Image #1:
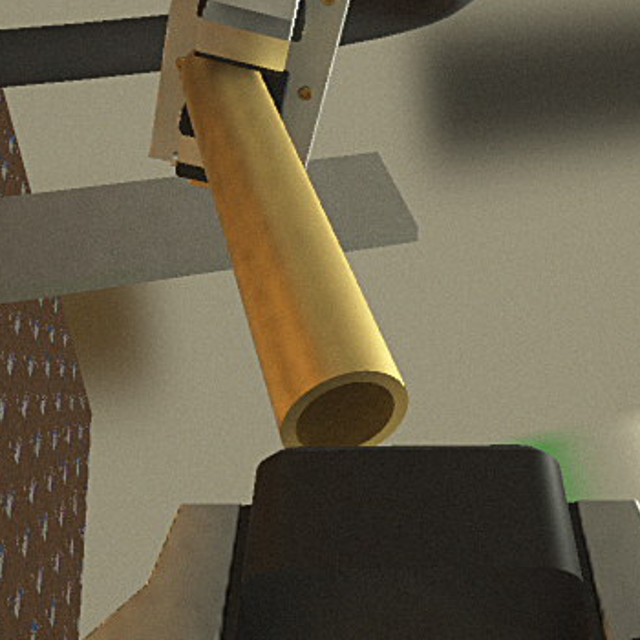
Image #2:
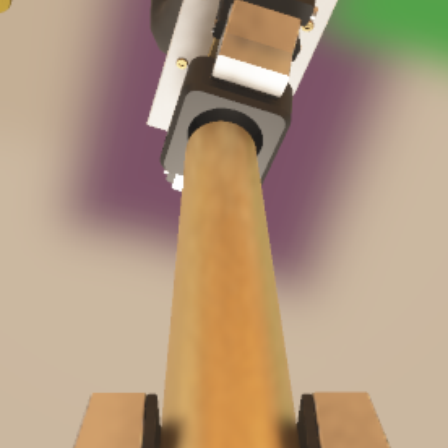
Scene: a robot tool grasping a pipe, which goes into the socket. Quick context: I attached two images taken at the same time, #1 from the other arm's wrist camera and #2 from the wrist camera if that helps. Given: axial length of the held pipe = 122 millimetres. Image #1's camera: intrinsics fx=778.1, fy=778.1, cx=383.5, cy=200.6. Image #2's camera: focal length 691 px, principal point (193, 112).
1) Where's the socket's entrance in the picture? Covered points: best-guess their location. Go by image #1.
(385, 510)
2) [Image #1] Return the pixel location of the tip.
(345, 418)
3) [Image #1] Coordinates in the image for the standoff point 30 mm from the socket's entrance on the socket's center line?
(384, 348)
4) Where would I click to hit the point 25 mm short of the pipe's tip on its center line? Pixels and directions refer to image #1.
(306, 311)
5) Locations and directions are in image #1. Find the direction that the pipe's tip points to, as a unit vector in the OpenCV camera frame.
[0.33, 0.57, -0.76]
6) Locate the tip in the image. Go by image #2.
(220, 154)
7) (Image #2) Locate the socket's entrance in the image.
(224, 138)
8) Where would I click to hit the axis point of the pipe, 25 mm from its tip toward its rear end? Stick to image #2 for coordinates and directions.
(221, 192)
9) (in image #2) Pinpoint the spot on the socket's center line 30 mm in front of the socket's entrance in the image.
(212, 205)
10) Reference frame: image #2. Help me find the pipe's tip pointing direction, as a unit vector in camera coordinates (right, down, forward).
[0.03, -0.35, 0.94]
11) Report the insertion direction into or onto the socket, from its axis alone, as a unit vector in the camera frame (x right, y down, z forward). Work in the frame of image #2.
[0.15, -0.61, 0.78]
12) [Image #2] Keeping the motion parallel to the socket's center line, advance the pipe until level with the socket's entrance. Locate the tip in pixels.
(226, 123)
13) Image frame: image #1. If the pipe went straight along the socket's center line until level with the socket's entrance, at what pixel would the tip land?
(342, 505)
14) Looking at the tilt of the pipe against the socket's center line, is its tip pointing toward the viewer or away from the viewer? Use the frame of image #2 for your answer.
Away
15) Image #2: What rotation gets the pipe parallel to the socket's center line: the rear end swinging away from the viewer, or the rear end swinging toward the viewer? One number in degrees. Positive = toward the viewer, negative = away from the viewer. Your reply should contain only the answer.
-18.3
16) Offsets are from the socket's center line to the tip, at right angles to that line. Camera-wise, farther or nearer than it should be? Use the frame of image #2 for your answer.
Nearer
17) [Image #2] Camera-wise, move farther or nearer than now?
Farther
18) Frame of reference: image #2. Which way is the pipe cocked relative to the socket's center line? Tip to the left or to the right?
Left
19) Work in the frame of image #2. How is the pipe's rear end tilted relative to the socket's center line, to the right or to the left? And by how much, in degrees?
4.9 degrees right
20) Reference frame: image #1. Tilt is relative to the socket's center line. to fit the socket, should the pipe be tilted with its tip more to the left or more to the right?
left
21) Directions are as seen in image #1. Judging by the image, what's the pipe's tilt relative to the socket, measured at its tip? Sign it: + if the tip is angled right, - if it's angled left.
18.7°
